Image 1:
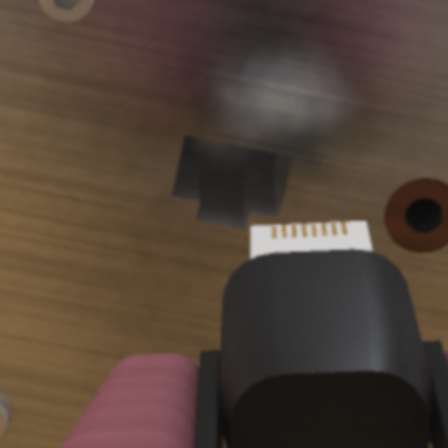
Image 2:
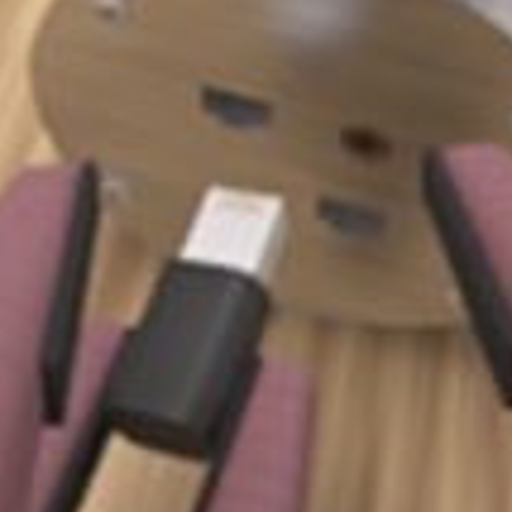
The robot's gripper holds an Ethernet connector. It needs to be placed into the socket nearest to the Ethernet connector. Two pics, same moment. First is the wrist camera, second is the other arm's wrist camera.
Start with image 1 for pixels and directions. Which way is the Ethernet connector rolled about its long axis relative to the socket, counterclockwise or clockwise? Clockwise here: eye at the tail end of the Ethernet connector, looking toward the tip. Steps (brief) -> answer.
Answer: Across its tip, its midline runs from [252, 255] to [366, 250]
Matched to the socket, that would run from [253, 241] to [364, 265]
So it's rolled about 15° counterclockwise
Answer: Counterclockwise

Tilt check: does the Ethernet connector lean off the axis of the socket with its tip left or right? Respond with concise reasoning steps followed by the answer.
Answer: Tip at [309, 253]
30 mm back along its center line: [323, 385]
If it were straight, that would be at [334, 392]
The difference has a component of 9.7 px left
At about 12.02 px/mm, that's 9.7 / 12.02 = 0.8 mm
Its tail end leans asin(0.8 / 30) = 2° that way, so its tip points right
Answer: Right

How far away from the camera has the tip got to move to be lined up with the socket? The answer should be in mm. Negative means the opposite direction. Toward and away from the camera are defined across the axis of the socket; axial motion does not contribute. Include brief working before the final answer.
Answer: Image 1: tip at [309, 253], socket at [232, 176]
Image 2: tip at [250, 206], socket at [236, 107]
Let g be the gap along the axis, d the offset away from image 1's camera, and s the offset to the right in image 1
s ≈ 7.2 mm
In image 1 it looks 8.2 mm out along the axis: 0.34 g + 0.94 d - 0.06 s = 8.2
In image 2 it looks 13.6 mm out along the axis: 0.8 g + 0.52 d - 0.29 s = 13.6
Solving: g = 17.8 mm, d = 2.7 mm
Answer: -2.7

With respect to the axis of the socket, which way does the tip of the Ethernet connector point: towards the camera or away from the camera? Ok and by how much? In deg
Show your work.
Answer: Tip at [309, 253]
30 mm back along its center line: [323, 385]
If it were straight, that would be at [334, 392]
The difference has a component of 7.7 px towards the camera
At about 10.83 px/mm, that's 7.7 / 10.83 = 0.7 mm
Its tail end leans asin(0.7 / 30) = 1° that way, so its tip points away from the camera
Answer: 1° away

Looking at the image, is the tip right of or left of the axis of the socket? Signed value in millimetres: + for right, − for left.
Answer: 7.2
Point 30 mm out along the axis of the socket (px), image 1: [239, 285]
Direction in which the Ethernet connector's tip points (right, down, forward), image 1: [0.01, -0.29, 0.96]
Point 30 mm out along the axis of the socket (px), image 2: [178, 255]
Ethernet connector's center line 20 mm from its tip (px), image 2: [207, 314]
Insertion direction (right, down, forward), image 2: [0.32, -0.68, 0.66]
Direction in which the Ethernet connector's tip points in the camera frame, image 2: [0.35, -0.66, 0.66]
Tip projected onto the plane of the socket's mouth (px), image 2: [280, 120]
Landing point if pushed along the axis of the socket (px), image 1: [298, 192]
